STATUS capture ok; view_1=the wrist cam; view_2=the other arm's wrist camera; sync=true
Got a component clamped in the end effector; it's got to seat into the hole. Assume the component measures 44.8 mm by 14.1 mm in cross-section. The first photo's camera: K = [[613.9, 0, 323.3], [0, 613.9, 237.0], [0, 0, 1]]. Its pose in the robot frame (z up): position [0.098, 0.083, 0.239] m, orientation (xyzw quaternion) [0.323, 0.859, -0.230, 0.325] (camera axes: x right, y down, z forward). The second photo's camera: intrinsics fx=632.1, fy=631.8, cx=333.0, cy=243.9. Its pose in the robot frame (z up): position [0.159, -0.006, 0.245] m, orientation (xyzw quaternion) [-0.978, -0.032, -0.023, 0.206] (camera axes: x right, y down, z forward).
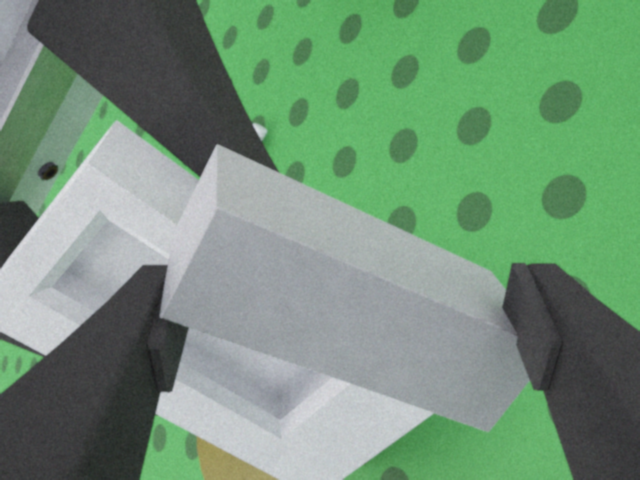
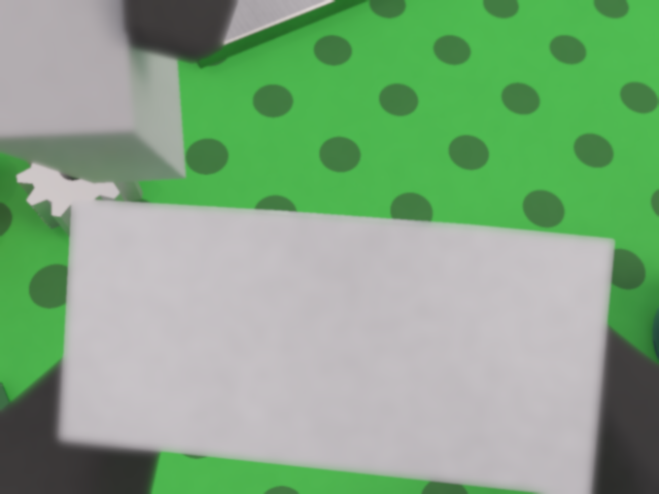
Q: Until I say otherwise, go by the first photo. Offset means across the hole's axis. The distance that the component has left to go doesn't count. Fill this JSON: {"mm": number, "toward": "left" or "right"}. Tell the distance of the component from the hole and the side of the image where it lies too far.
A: {"mm": 20.1, "toward": "right"}
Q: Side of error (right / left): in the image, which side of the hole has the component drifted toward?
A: Right
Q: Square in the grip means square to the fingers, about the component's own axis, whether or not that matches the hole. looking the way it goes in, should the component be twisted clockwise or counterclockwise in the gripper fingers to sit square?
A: counterclockwise
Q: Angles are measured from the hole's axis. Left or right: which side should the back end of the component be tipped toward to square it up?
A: Left
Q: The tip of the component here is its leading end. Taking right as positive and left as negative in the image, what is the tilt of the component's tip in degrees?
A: -6°
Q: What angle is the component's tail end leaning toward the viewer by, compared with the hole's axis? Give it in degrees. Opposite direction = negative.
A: 6
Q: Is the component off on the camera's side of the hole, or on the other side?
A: the camera's side
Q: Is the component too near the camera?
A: Yes
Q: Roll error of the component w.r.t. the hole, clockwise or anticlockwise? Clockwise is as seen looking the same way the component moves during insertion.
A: Anticlockwise
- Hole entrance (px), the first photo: [202, 339]
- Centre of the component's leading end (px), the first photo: [340, 253]
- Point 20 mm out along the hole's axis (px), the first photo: [184, 438]
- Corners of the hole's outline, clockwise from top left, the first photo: [104, 226], [341, 379], [280, 428], [47, 295]
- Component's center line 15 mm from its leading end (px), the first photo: [362, 311]
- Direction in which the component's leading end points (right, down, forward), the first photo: [-0.15, -0.44, 0.88]
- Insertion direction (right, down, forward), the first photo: [-0.04, -0.53, 0.85]
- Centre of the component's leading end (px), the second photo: [107, 164]
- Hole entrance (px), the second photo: [340, 216]
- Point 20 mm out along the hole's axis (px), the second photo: [353, 35]
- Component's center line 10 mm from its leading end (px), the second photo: [101, 81]
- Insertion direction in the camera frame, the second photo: [-0.07, 1.00, 0.05]
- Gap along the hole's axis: 4.2 mm
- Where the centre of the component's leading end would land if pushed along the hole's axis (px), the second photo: [105, 199]
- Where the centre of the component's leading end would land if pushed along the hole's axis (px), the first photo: [339, 238]
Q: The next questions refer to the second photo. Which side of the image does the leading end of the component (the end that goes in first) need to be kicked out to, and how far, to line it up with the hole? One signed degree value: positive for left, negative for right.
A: 8°
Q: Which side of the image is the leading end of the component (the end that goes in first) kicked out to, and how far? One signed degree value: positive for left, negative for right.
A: -8°
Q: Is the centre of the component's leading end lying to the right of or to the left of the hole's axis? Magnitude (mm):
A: 26.9 mm left
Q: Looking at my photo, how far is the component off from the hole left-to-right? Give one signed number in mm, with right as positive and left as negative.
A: -26.9 mm
